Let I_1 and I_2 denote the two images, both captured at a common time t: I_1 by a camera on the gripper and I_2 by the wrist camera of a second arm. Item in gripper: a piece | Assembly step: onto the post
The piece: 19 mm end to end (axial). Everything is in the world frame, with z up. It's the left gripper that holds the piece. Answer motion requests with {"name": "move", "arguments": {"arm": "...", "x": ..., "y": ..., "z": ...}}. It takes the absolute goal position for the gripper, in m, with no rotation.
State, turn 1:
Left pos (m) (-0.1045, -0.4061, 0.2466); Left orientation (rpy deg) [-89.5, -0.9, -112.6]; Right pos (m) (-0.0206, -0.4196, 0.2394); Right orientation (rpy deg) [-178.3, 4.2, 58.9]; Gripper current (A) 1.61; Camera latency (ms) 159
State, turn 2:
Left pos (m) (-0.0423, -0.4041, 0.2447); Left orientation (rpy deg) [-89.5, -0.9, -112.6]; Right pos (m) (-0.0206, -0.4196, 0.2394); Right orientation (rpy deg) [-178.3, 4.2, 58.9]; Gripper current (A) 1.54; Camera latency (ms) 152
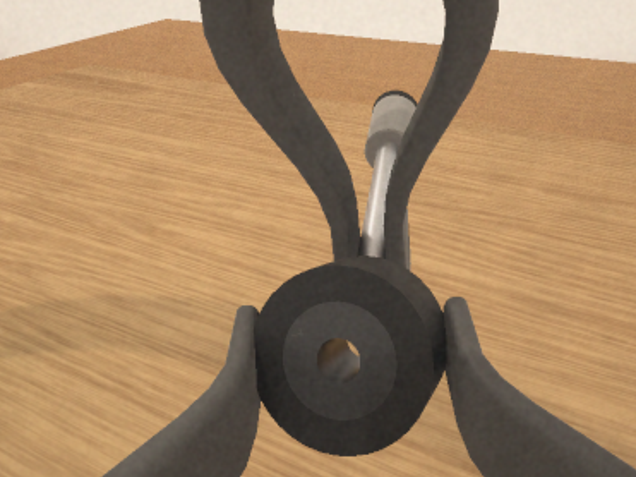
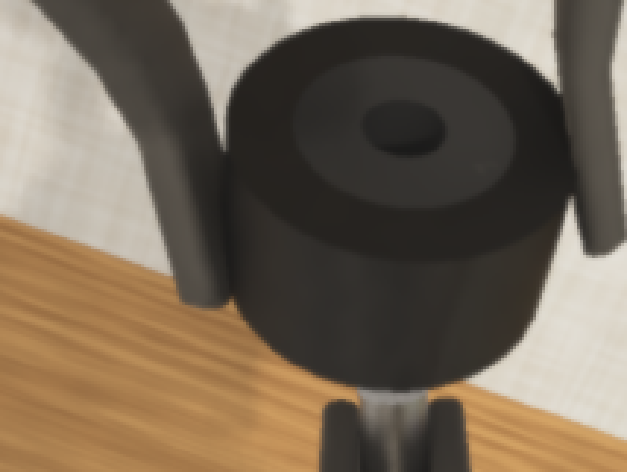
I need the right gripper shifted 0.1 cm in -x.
{"name": "move", "arguments": {"arm": "right", "x": -0.0216, "y": -0.4196, "z": 0.2394}}
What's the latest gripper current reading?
1.54 A
